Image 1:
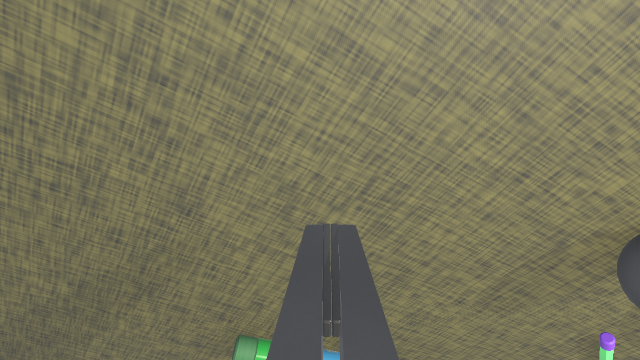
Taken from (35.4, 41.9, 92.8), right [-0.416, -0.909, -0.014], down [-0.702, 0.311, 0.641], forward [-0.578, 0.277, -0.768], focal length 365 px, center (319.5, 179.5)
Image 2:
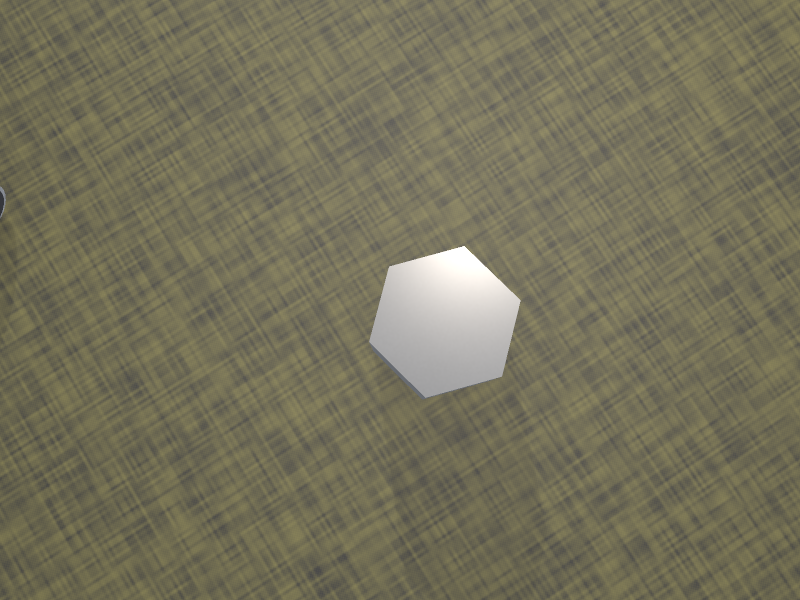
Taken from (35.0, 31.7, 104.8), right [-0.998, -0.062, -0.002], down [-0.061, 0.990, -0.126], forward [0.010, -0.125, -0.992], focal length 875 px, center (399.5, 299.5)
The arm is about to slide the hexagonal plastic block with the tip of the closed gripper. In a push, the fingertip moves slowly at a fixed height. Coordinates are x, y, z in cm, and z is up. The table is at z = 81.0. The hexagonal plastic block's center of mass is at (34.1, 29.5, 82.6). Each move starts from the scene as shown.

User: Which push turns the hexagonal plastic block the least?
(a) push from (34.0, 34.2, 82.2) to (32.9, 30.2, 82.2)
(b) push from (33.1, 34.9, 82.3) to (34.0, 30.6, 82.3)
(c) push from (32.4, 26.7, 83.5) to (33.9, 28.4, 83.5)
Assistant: (b)

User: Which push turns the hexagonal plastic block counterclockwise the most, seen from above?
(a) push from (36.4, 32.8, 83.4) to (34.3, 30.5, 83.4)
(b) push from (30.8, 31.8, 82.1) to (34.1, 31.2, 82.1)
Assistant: (a)
